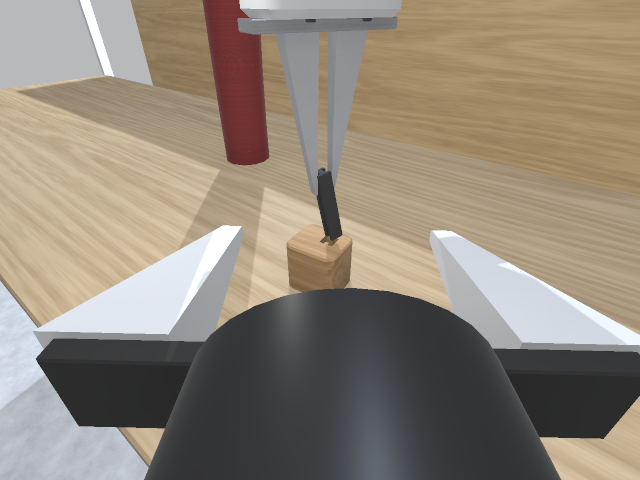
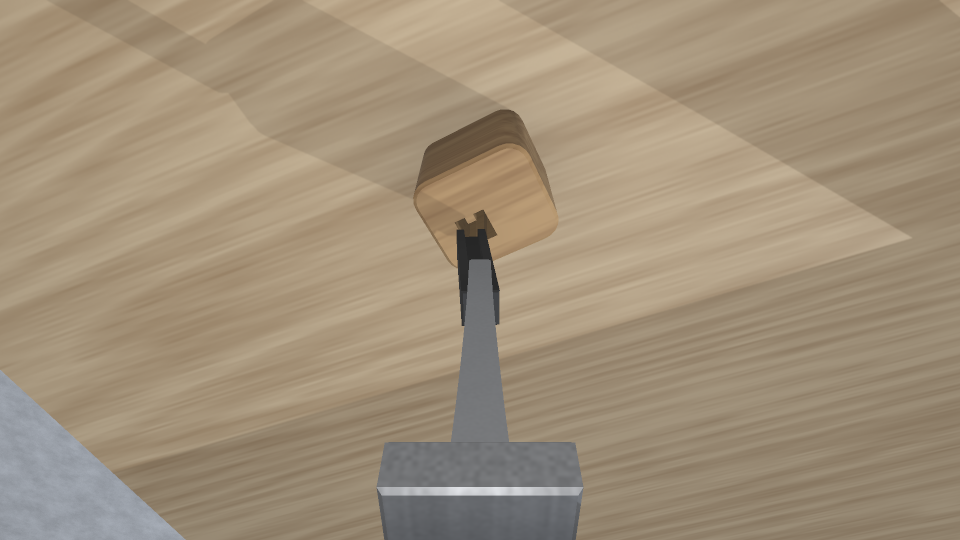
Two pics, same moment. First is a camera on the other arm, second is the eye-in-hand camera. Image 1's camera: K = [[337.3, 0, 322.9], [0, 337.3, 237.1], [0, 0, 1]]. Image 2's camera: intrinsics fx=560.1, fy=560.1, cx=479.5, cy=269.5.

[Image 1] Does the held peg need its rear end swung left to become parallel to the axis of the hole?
no
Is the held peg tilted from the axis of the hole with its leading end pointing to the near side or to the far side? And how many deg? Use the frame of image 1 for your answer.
far side, 2.9°
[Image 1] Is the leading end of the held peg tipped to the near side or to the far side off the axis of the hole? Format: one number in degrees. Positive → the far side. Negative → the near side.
2.9
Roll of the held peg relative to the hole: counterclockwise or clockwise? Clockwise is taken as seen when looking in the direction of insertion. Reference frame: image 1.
clockwise
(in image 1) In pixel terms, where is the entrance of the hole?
[329, 240]
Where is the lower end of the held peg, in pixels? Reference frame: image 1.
[333, 235]
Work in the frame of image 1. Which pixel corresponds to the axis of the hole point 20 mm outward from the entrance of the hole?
[329, 218]
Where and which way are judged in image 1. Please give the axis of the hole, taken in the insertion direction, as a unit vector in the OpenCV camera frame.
[0.00, 0.82, 0.57]
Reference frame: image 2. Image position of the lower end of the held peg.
[470, 242]
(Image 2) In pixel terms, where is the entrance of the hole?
[476, 228]
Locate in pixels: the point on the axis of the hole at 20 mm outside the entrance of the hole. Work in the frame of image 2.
[475, 257]
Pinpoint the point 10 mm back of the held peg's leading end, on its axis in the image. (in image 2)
[472, 251]
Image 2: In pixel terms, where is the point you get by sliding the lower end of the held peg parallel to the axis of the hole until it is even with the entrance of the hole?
[471, 236]
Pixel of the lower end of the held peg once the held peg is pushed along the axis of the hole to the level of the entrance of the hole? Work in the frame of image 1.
[333, 240]
